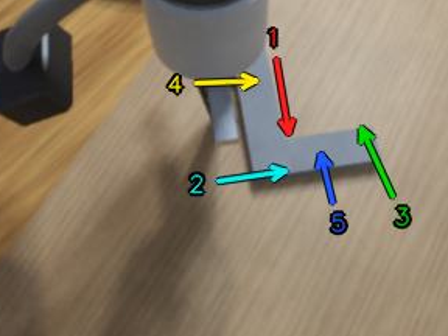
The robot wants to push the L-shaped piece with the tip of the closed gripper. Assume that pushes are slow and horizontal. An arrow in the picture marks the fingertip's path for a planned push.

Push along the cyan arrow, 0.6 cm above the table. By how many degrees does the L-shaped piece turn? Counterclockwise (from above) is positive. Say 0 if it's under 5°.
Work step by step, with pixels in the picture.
The push goes from (218, 181) to (285, 171).
In the picture, it goes mostly right.
The center of mass is at (286, 127).
The push's line passes below the center of mass.
Pushing right, below the center of mass, turns it counterclockwise.
Answer: 19
